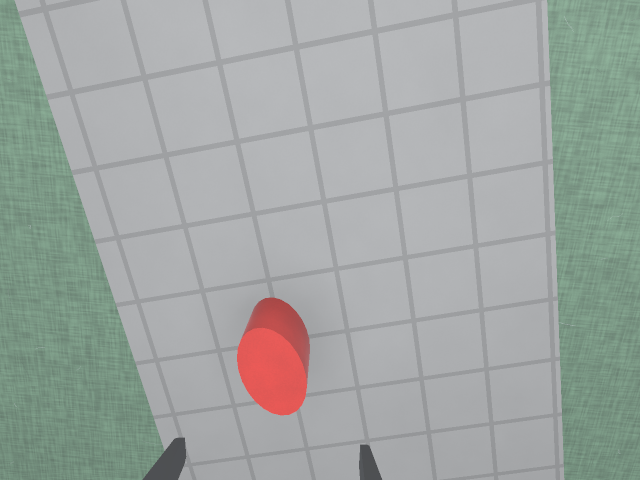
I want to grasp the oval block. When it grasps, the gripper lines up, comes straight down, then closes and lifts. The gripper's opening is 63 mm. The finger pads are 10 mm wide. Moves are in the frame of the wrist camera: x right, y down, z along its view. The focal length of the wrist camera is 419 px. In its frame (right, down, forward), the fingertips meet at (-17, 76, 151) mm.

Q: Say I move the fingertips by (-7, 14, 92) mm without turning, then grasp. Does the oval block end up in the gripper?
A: Yes

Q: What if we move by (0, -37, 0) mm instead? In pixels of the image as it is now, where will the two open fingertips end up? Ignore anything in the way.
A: (185, 346) and (359, 352)

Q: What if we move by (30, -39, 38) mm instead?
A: (278, 319) and (417, 324)
